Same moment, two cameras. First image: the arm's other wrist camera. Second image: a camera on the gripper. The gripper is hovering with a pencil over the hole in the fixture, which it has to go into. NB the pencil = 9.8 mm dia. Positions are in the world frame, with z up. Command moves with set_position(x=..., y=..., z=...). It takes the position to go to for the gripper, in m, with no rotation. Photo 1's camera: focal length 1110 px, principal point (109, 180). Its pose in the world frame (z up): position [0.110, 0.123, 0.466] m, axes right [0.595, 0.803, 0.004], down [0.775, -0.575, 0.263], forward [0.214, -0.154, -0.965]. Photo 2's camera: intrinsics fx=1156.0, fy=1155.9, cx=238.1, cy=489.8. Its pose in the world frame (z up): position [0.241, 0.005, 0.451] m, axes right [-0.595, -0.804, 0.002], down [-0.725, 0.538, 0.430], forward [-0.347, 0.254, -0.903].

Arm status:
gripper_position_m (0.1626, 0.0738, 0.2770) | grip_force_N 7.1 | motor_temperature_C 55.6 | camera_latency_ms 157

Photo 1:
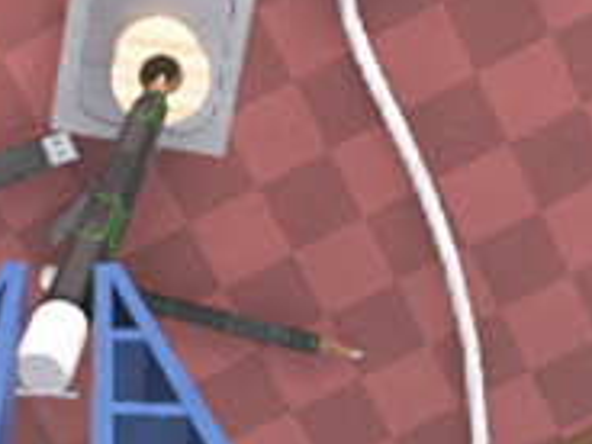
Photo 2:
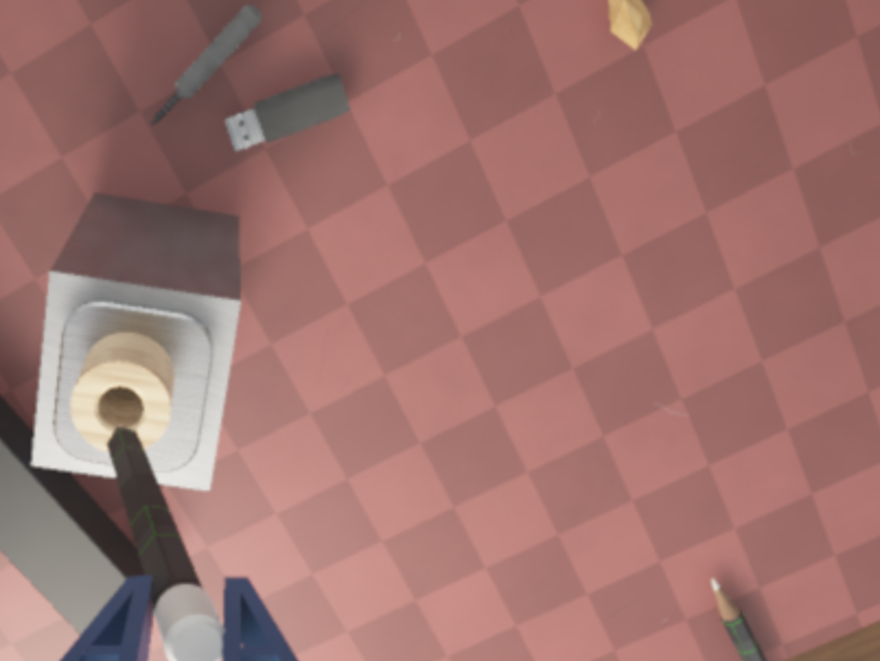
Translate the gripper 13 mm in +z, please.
set_position(x=0.1626, y=0.0738, z=0.2900)

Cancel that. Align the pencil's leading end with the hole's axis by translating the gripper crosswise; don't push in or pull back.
set_position(x=0.1638, y=0.0729, z=0.2770)

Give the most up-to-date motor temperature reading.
55.6 C
